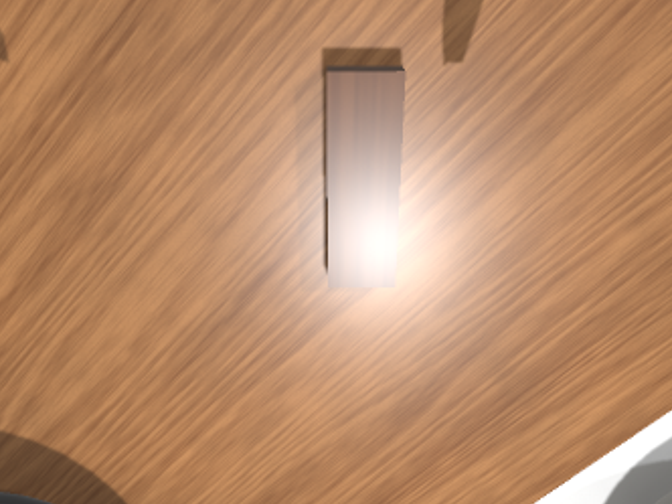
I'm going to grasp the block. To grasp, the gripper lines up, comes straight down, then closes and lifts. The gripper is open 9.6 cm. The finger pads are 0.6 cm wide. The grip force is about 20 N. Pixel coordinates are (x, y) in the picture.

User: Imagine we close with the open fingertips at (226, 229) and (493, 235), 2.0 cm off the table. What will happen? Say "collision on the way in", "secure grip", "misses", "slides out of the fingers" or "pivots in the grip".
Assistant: misses
